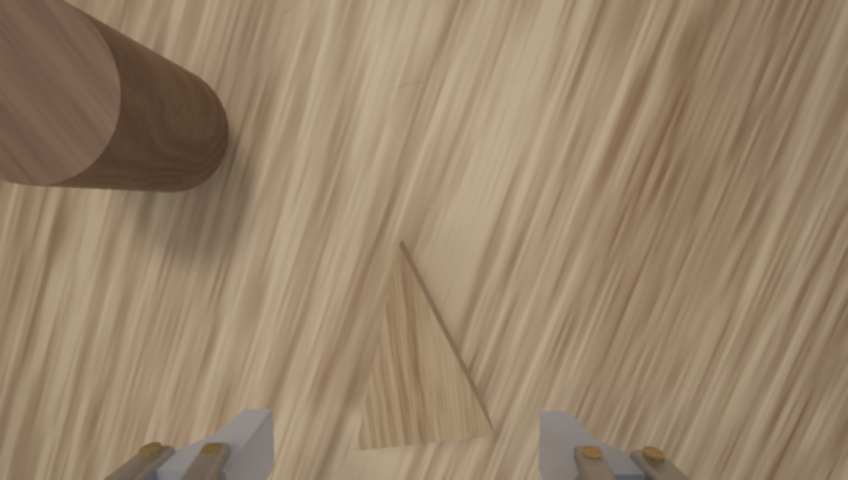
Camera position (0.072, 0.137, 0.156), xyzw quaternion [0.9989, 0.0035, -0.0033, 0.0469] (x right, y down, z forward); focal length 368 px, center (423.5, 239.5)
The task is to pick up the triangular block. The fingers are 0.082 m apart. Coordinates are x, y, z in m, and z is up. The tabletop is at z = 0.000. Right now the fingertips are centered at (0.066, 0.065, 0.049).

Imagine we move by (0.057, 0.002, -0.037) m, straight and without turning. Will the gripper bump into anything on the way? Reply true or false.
true

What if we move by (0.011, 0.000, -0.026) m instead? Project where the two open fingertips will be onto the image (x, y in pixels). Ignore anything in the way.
(332, 395) and (547, 396)

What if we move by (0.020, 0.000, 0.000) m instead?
(339, 439) and (604, 441)

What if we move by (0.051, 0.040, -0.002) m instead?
(439, 310) and (710, 312)
